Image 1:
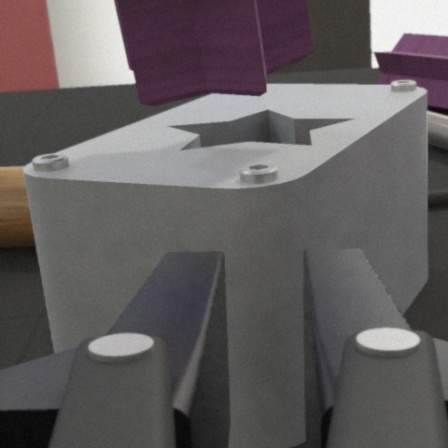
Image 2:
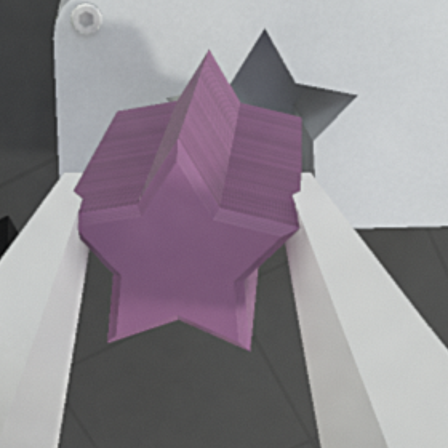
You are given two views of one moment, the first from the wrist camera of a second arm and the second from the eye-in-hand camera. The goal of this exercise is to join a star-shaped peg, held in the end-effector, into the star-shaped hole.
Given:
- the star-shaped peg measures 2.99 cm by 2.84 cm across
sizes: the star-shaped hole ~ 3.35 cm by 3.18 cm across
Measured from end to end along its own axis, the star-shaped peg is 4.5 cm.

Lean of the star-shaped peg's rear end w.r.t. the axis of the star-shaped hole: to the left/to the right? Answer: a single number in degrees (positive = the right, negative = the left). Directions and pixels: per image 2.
-10
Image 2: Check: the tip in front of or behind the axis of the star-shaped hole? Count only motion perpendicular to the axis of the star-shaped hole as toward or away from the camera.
in front
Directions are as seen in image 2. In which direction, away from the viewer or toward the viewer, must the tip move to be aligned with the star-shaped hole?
away
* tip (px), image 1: (216, 77)
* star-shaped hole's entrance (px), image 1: (256, 128)
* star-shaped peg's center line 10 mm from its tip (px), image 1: (205, 12)
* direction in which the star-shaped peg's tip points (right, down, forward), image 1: [0.11, 0.86, 0.50]
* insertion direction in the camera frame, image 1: [0.05, 0.93, 0.36]
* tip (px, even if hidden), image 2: (208, 140)
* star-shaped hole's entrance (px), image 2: (261, 126)
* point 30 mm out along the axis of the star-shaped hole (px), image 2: (289, 192)
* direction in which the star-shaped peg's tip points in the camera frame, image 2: [0.11, -0.35, 0.93]
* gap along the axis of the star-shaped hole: 10 mm
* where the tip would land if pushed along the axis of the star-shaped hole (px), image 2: (203, 120)
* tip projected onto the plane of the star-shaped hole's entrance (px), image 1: (222, 142)
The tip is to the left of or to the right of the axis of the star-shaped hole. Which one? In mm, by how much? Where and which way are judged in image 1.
left, 6 mm
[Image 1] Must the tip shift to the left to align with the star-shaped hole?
no
